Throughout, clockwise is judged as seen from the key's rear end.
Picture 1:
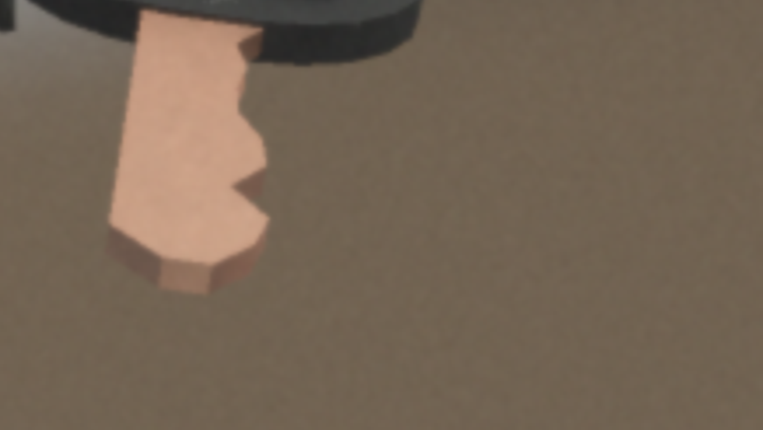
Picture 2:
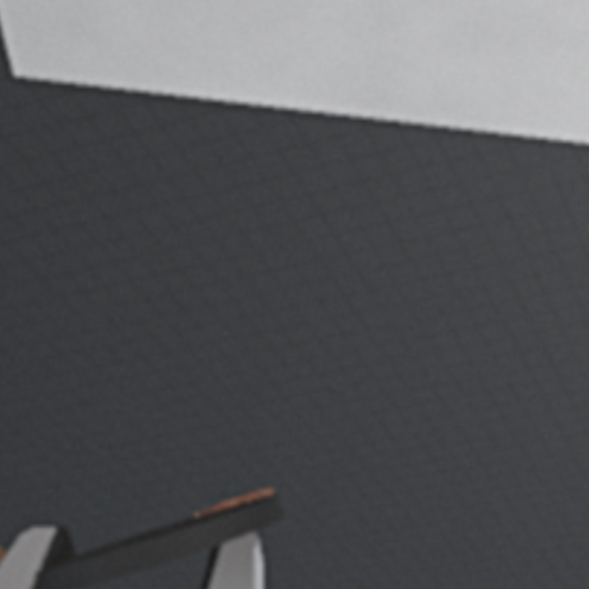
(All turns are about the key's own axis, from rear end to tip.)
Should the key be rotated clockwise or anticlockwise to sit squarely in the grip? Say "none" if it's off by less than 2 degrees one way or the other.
clockwise

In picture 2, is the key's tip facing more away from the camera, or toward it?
away
